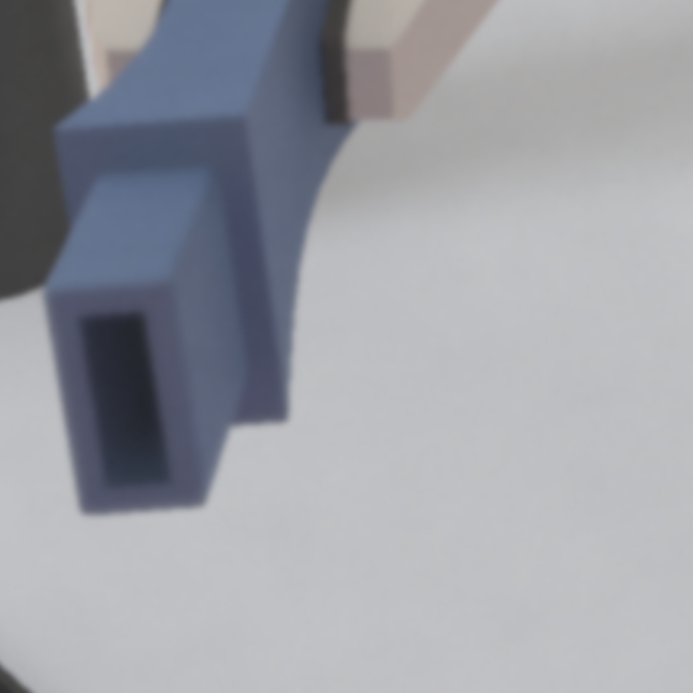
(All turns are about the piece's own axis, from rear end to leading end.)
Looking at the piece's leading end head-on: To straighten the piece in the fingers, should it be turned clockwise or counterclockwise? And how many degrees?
Clockwise, 4°

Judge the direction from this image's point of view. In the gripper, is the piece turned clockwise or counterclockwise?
Counterclockwise
